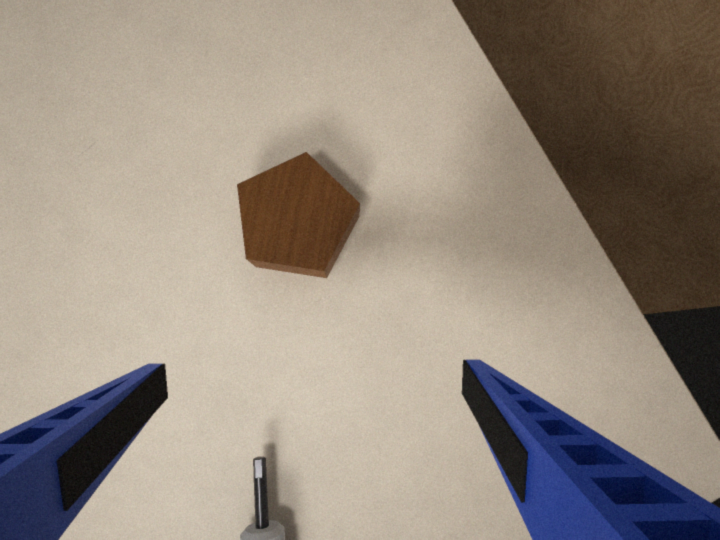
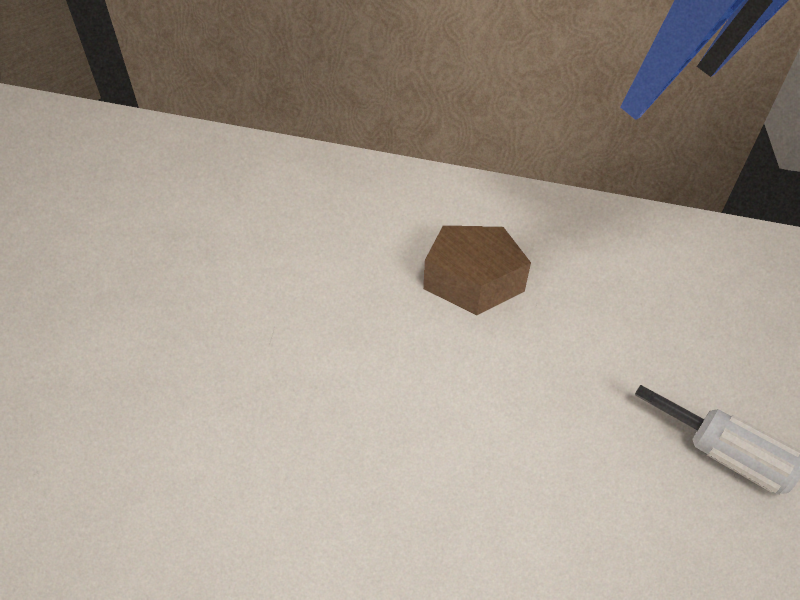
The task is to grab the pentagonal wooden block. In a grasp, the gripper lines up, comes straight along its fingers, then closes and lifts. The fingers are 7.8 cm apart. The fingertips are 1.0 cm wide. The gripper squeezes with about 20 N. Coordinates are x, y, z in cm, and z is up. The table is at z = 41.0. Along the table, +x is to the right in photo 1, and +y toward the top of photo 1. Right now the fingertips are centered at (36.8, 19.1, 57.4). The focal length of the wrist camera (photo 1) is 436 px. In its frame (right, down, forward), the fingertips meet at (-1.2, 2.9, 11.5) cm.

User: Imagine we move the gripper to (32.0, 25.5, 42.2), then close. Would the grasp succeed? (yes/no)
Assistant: no

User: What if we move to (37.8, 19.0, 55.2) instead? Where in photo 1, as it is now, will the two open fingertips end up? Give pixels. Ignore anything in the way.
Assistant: (230, 376) and (478, 373)

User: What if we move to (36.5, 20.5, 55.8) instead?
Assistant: (183, 328) and (439, 325)

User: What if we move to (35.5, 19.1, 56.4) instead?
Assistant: (136, 377) and (409, 374)

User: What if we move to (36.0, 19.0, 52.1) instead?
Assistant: (205, 371) and (409, 368)
